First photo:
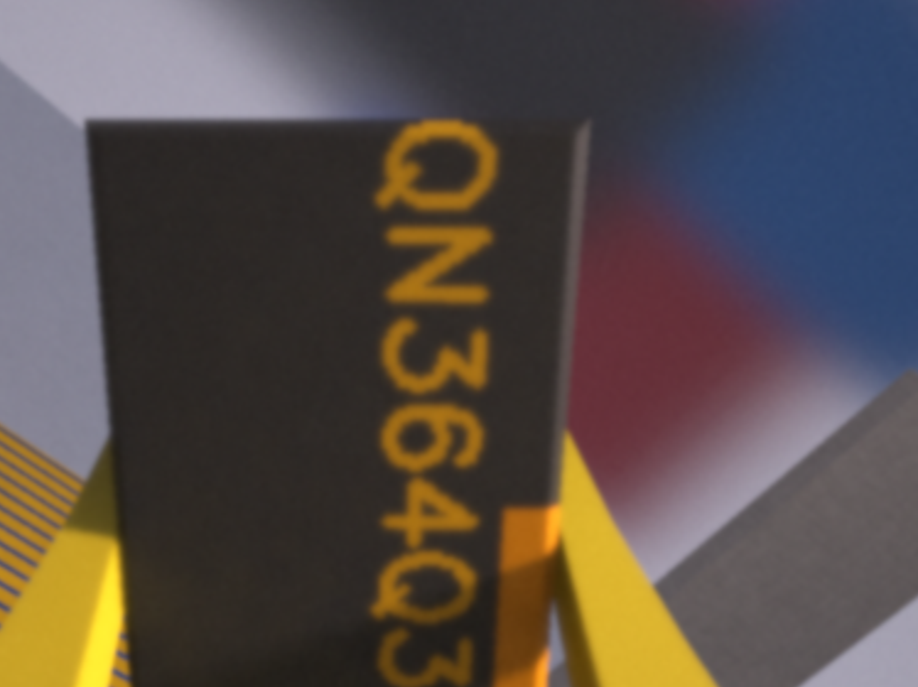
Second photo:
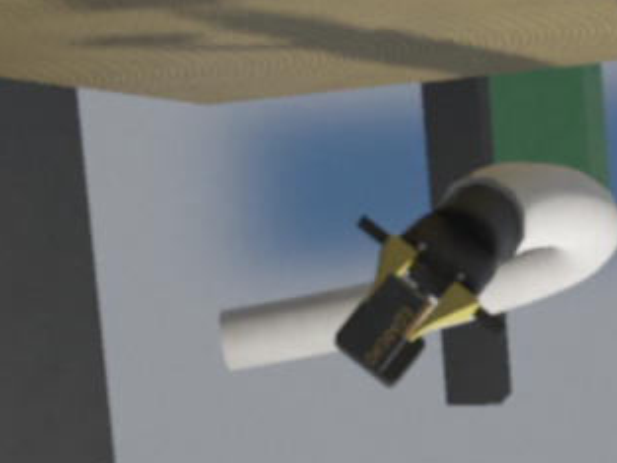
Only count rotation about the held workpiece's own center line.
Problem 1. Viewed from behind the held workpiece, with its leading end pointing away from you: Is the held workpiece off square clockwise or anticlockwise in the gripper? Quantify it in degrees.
0°
